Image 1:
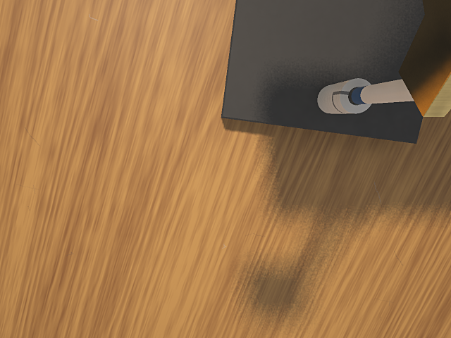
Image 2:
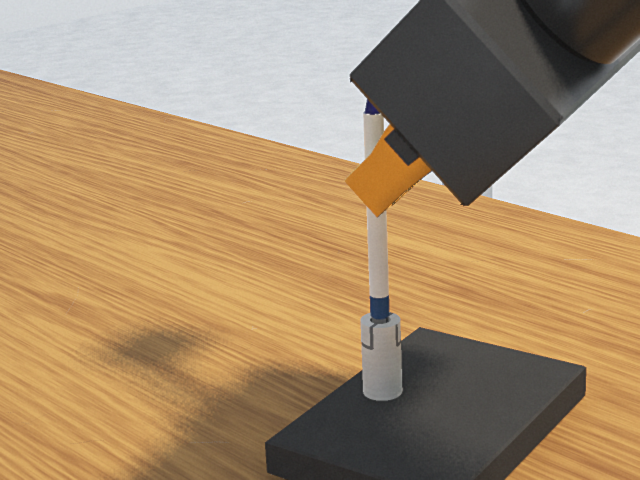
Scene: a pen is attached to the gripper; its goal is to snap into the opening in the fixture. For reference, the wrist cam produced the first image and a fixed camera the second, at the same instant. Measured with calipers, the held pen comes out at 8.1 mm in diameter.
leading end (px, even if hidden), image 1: (358, 95)
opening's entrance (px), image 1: (357, 96)
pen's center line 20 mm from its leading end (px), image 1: (380, 93)
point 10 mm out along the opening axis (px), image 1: (367, 94)
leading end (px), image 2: (380, 316)
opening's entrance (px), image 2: (380, 319)
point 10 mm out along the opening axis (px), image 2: (379, 297)
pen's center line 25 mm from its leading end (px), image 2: (378, 261)
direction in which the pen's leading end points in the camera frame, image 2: [0.05, 0.93, 0.36]
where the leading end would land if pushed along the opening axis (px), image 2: (380, 319)
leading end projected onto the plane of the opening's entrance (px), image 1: (357, 96)
